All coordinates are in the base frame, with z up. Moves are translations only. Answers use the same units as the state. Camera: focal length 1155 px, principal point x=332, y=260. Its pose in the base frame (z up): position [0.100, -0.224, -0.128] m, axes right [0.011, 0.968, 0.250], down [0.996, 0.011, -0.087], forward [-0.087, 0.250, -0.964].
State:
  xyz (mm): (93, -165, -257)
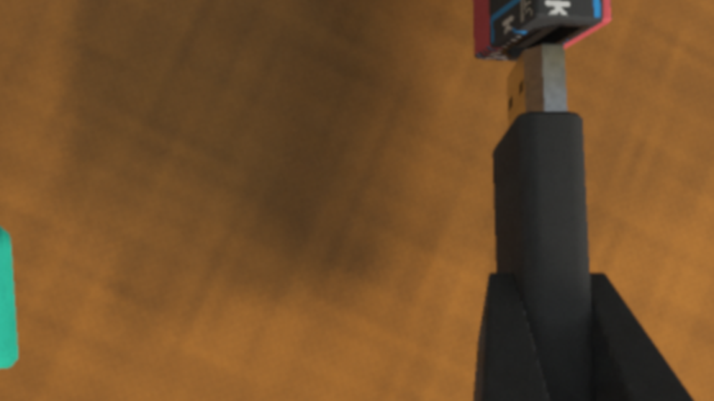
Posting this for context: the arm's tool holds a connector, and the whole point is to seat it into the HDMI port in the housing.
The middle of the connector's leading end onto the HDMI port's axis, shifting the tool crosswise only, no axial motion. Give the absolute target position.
(93, -165, -255)
